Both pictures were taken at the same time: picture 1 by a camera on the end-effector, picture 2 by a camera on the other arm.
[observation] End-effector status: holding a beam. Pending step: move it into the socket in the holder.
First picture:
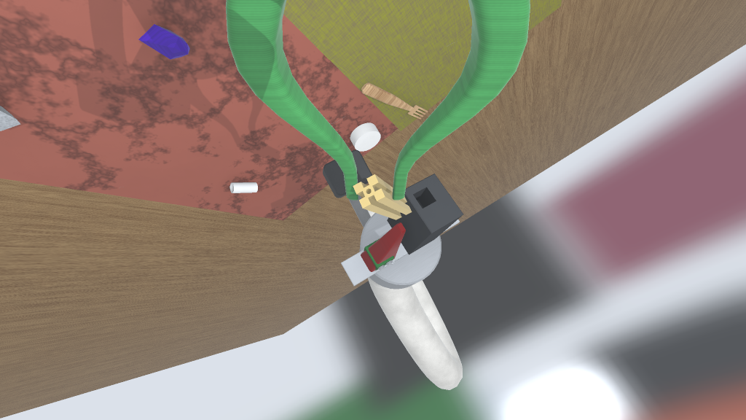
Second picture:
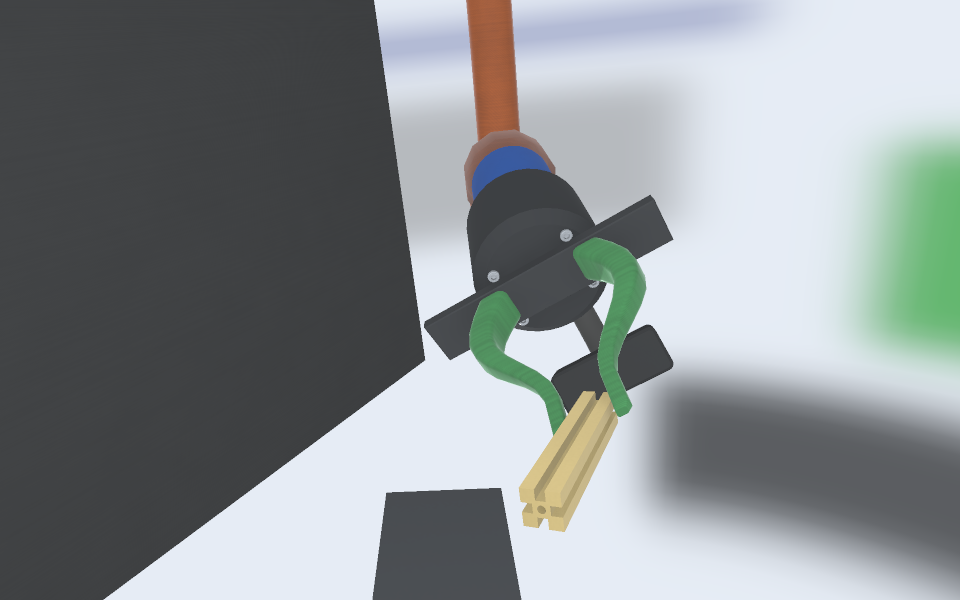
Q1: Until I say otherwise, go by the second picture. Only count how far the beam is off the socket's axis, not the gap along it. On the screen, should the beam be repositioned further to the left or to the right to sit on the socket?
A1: It should be repositioned further to the left.
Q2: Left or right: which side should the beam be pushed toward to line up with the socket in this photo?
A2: left
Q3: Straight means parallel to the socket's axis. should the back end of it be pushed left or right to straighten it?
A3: left
